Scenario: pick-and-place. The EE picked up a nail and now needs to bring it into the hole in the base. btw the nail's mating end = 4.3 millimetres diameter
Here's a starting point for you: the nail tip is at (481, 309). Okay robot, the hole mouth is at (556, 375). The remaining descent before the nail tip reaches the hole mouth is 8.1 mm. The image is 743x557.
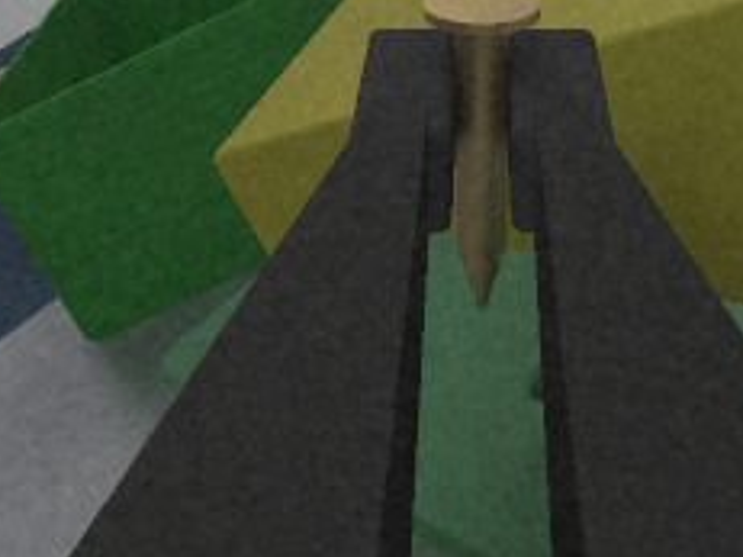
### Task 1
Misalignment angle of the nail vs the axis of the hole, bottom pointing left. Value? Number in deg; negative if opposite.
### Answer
+25
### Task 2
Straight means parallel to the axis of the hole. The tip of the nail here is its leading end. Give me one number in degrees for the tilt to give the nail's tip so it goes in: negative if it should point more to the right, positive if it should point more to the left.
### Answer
-25°
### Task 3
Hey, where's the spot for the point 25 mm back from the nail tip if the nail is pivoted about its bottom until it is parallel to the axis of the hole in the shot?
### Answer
(347, 66)
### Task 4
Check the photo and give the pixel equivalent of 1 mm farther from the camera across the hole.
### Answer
6.4
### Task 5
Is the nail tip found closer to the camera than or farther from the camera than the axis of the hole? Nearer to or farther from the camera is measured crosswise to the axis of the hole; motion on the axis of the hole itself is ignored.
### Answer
Farther
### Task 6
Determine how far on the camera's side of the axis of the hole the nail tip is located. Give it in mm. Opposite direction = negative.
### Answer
-2
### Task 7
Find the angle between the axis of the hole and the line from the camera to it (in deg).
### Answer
58°
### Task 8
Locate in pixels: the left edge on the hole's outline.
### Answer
(529, 391)
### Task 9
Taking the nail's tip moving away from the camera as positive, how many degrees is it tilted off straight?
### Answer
8°
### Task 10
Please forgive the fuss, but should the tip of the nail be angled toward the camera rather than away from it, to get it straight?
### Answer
Yes
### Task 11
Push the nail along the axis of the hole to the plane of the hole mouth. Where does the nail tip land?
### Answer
(522, 382)
